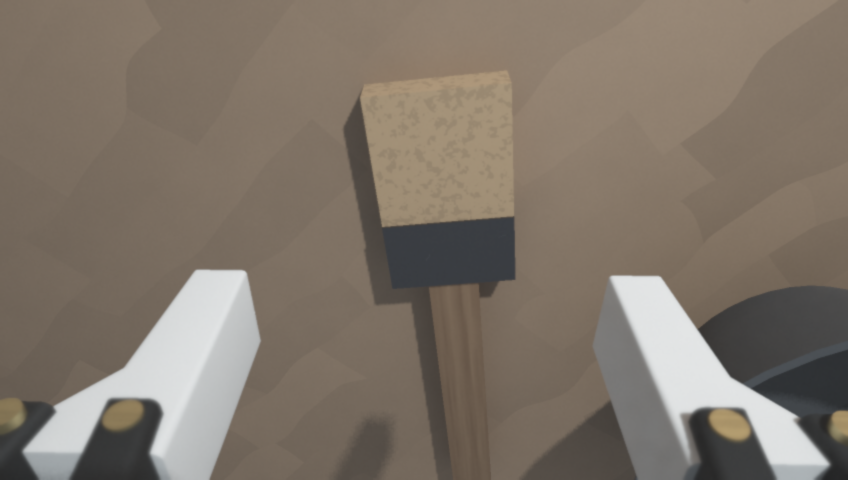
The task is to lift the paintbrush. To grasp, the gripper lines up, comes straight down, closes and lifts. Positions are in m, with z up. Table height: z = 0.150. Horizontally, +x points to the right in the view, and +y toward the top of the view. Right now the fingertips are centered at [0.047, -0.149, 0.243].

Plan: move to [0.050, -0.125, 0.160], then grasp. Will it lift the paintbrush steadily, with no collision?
No

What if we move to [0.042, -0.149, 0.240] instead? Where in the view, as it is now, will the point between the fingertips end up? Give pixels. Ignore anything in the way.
[398, 300]

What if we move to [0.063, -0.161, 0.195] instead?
[486, 229]

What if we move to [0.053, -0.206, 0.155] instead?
[444, 274]

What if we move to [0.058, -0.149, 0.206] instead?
[473, 210]
